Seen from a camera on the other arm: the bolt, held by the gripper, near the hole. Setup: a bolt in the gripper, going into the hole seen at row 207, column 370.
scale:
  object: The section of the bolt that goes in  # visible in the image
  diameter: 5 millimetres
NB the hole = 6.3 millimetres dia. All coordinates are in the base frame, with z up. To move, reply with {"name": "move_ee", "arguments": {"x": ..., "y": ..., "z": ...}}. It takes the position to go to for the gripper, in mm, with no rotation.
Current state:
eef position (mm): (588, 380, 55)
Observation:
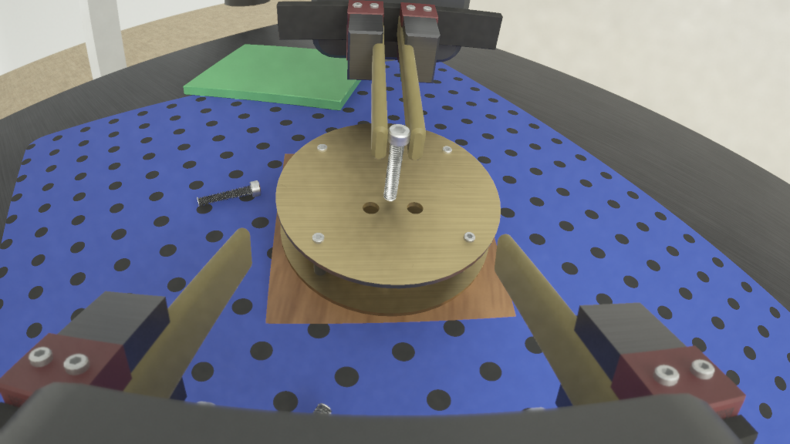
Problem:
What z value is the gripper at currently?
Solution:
55
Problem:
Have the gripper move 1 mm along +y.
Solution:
{"name": "move_ee", "arguments": {"x": 588, "y": 381, "z": 55}}
